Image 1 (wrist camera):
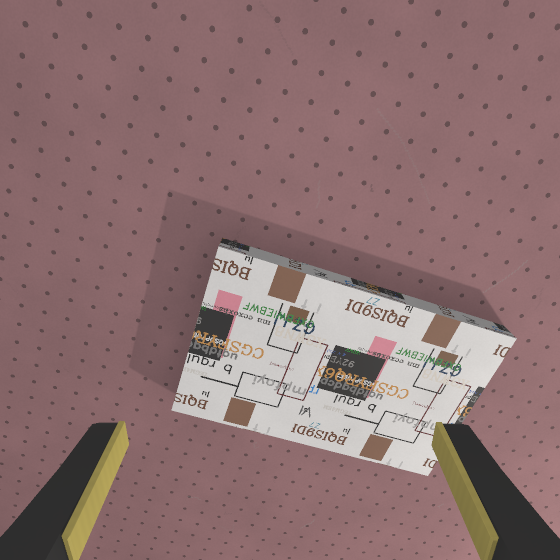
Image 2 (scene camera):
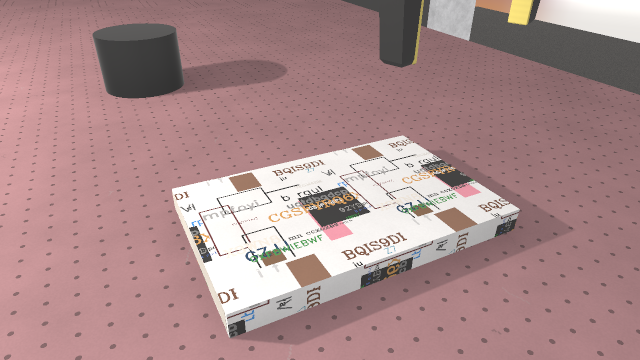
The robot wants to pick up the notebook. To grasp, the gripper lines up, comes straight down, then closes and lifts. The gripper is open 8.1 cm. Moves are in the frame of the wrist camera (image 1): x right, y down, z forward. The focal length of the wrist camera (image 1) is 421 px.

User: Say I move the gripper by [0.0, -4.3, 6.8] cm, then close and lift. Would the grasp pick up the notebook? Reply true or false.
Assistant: false

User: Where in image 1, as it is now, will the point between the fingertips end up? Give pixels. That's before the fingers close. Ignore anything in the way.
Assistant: [280, 274]

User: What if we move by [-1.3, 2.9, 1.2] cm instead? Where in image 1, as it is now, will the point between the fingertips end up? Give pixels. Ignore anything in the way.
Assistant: [234, 517]

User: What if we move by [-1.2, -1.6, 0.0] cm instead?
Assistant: [233, 372]

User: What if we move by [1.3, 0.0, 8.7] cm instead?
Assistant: [308, 365]

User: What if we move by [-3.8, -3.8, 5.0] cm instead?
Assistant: [180, 285]

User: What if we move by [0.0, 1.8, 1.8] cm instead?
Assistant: [280, 469]

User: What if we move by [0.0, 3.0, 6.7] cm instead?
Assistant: [280, 444]

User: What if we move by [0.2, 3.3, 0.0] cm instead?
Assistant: [286, 557]
